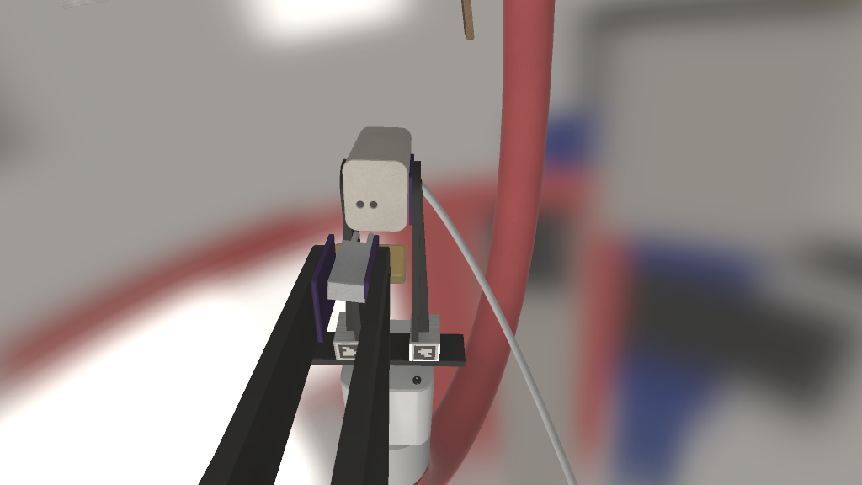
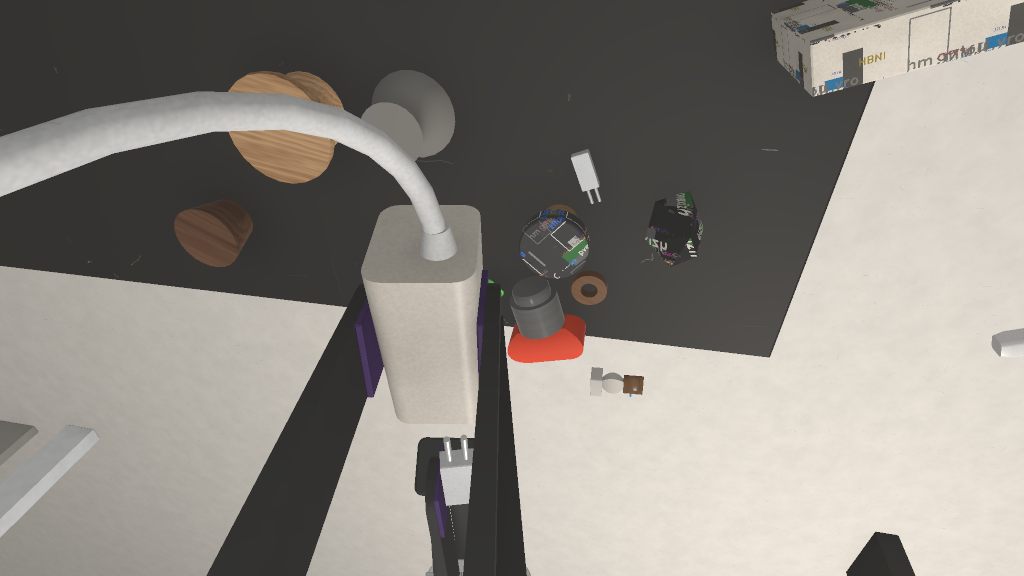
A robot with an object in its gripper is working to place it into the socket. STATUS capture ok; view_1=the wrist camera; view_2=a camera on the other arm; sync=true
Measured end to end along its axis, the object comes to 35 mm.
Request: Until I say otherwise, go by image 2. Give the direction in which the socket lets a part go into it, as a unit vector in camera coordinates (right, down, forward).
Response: [0.00, -0.75, -0.66]

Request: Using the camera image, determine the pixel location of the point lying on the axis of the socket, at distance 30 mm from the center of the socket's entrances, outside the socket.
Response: (461, 449)

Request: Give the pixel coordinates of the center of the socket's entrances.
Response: (454, 390)

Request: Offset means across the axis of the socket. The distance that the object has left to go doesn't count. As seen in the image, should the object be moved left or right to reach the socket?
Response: Right

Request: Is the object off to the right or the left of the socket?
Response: It's off to the left.

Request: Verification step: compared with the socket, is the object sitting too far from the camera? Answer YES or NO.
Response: NO

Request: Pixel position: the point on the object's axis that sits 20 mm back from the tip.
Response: (459, 473)

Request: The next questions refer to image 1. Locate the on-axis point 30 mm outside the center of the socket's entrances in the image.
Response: (356, 241)

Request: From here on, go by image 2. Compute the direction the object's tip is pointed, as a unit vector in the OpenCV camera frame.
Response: [0.00, -0.75, -0.66]

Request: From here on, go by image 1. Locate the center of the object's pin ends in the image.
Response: (363, 234)

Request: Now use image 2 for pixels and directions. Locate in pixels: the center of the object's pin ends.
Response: (455, 438)

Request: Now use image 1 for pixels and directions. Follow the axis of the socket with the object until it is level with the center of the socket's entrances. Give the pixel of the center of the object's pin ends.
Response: (369, 211)

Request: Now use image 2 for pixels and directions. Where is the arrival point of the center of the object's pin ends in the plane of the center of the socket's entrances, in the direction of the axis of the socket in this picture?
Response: (450, 398)

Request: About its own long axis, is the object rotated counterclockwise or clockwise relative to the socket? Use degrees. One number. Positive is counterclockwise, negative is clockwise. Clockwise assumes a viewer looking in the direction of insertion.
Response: -6

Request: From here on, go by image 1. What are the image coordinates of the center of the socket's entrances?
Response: (366, 204)

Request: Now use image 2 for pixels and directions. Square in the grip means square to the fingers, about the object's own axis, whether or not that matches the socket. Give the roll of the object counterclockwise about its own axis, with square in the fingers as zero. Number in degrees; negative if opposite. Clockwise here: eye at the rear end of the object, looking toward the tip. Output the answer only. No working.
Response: -6

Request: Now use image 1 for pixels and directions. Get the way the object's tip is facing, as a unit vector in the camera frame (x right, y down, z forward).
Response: [-0.01, -0.47, 0.88]

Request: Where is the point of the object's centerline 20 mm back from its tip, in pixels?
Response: (355, 264)
